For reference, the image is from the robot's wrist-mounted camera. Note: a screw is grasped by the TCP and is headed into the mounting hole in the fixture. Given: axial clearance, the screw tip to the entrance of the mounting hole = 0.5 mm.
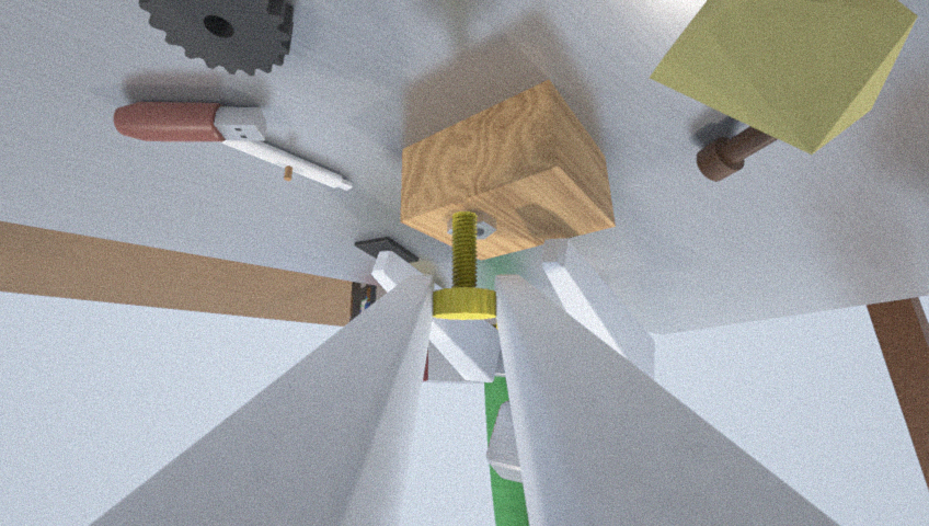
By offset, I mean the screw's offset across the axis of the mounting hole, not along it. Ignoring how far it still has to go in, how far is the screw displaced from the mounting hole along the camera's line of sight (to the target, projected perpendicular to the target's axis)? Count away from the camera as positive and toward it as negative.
-14.8 mm

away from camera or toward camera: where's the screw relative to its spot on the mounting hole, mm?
toward camera, 14.8 mm

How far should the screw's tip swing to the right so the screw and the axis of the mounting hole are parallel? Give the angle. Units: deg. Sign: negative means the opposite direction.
-1

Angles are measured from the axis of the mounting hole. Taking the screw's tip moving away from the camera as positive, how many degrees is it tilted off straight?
-6°

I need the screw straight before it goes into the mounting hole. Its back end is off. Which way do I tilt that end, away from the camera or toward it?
Toward the camera.

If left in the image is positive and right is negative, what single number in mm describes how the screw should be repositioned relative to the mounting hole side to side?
-2.2 mm

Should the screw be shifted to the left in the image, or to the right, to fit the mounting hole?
It should be shifted to the right.

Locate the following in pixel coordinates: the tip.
(464, 215)

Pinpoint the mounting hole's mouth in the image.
(471, 232)

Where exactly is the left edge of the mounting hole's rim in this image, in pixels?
(459, 232)

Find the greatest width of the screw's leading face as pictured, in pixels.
25

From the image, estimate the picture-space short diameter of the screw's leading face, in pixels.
8

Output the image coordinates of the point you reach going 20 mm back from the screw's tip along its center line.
(464, 278)

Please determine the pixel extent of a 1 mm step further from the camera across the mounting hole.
1.1

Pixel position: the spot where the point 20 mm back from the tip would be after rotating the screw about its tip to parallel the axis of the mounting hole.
(466, 276)

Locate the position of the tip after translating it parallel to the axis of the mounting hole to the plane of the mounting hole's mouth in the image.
(464, 213)
